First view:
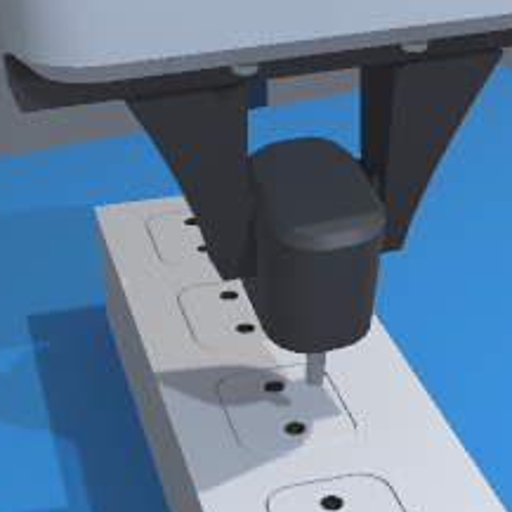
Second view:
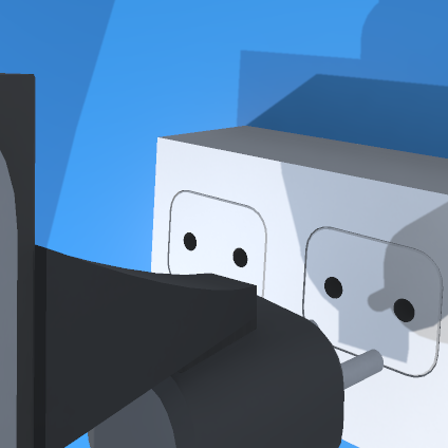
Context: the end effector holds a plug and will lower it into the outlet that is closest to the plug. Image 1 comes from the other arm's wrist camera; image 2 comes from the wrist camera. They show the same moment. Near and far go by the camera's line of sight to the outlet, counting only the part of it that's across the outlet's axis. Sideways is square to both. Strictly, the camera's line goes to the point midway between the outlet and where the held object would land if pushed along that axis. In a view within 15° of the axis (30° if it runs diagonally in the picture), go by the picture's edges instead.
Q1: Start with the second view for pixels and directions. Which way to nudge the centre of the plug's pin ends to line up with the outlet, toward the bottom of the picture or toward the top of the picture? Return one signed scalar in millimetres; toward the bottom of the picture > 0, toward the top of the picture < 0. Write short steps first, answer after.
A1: Tip at [344, 343], outlet at [367, 298]
Gap along the axis ≈ 13.3 mm
Pushed straight in, it lands at [372, 320]
Its miss has a component of 21.2 px toward the bottom of the picture
Scale that way ≈ 4.53 px/mm
Offset = 21.2 / 4.53 = 4.7 mm
=> -4.7
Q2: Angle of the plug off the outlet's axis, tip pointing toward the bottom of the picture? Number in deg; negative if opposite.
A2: 10
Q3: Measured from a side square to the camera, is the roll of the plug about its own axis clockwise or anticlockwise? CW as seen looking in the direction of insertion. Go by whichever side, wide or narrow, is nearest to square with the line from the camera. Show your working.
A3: Across its tip, its midline runs from [343, 353] to [344, 333]
Square to the camera, that would run from [347, 353] to [340, 333]
So it's rolled about 33° clockwise
=> Clockwise
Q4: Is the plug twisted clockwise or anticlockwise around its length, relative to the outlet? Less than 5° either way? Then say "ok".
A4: ok
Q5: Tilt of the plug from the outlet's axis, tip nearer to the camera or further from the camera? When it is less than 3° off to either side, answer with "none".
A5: Nearer
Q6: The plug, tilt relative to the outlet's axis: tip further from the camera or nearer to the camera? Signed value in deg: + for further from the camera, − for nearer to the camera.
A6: -9
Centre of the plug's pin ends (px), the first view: [300, 353]
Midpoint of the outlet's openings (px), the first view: [284, 407]
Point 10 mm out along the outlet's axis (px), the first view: [284, 372]
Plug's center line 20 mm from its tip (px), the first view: [305, 291]
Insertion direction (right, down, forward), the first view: [0.01, 0.75, 0.66]
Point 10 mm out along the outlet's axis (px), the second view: [345, 313]
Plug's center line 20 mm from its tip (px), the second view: [271, 374]
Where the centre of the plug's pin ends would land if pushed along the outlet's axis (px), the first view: [300, 400]
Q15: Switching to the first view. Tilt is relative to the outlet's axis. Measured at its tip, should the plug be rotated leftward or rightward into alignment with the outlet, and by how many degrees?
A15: Rightward, 3°
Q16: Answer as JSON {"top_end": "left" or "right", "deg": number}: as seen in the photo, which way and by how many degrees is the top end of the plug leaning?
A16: {"top_end": "right", "deg": 3}
